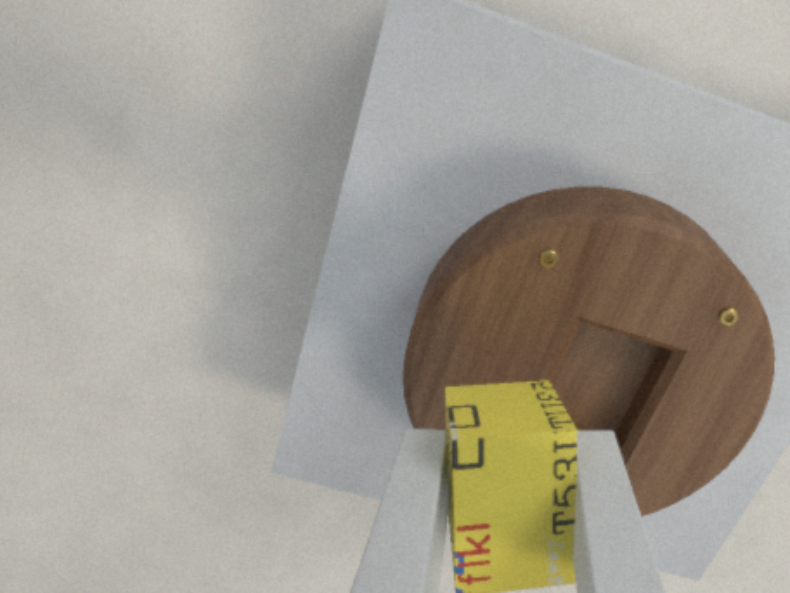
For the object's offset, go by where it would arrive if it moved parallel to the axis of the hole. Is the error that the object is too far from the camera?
No
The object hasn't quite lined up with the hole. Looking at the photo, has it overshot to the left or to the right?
It has overshot to the left.
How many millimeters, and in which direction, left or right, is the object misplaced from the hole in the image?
23.1 mm, left
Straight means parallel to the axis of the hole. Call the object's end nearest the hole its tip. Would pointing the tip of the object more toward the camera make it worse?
No
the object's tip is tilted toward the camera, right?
no
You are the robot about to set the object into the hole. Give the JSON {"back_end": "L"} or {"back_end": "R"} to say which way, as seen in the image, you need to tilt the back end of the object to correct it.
{"back_end": "L"}
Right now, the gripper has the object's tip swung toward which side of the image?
Left
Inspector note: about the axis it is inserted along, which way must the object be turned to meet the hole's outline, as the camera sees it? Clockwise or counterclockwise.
clockwise
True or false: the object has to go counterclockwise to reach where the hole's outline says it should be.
False.
